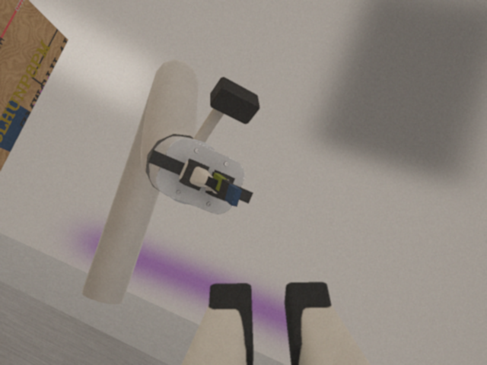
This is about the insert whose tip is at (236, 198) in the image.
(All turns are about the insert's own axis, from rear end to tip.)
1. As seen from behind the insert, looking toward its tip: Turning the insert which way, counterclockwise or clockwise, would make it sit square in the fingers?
Counterclockwise
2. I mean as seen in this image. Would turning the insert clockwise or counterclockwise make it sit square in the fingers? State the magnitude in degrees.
Clockwise, 11°
